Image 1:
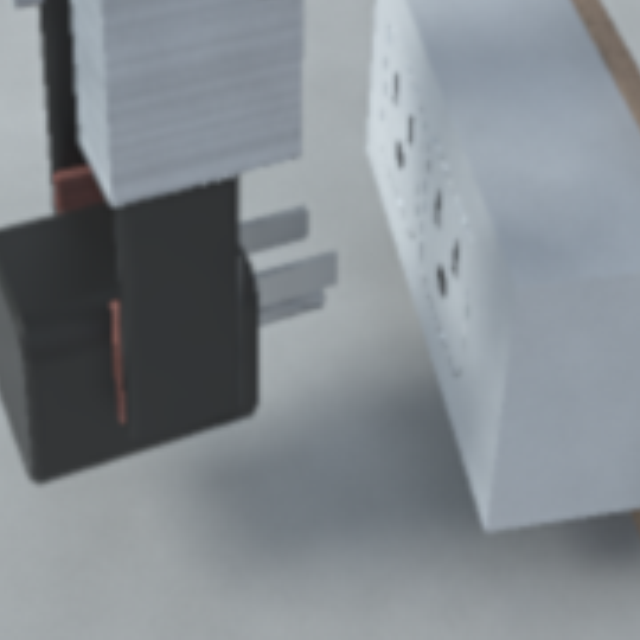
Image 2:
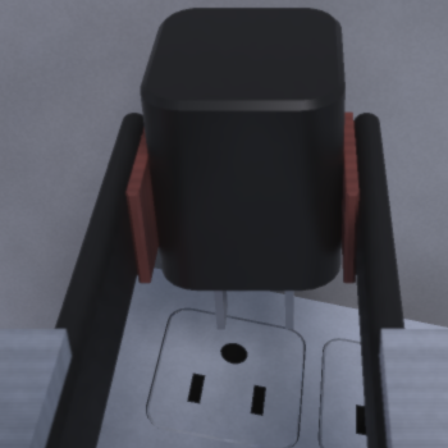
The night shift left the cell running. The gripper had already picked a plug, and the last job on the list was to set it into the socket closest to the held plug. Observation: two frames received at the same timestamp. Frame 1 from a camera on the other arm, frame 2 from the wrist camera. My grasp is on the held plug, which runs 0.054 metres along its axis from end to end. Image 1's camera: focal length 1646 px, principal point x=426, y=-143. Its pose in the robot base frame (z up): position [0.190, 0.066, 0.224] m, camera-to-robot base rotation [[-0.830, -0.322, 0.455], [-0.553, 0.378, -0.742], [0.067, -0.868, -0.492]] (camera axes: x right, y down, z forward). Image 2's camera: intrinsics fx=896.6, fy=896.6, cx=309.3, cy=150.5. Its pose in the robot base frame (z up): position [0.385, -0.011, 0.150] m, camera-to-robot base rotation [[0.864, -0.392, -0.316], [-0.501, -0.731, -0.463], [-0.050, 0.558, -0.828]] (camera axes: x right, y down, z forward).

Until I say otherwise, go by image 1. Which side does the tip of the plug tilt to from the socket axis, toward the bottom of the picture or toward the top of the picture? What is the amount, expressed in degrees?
9 deg up

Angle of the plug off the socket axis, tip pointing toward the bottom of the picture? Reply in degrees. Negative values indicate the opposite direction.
-9

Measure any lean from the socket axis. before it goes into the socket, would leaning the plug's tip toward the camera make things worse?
no

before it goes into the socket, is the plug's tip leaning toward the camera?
no

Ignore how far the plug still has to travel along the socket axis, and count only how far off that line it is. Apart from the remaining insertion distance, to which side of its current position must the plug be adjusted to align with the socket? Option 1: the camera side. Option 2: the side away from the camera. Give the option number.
1

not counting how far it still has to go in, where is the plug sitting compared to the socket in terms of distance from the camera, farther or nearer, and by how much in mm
farther, 1.6 mm

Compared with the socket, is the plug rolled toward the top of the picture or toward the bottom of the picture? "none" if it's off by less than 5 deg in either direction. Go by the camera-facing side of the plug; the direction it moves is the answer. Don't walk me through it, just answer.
none

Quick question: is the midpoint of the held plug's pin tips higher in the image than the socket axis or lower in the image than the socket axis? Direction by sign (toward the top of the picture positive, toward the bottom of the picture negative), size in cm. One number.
+0.05
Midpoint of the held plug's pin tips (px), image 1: x=321, y=267
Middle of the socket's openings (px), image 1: x=444, y=255
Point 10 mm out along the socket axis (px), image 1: x=388, y=262
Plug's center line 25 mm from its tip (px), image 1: x=182, y=307
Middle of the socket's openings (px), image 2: x=230, y=374
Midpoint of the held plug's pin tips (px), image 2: x=257, y=299
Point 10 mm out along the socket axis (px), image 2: x=239, y=341
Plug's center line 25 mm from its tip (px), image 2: x=253, y=196
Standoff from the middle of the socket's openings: 2.13 cm
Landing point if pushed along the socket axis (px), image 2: x=237, y=373
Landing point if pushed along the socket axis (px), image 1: x=442, y=253

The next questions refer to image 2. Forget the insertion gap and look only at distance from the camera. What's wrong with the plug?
Too far from the camera.

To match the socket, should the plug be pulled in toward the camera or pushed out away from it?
Pulled in
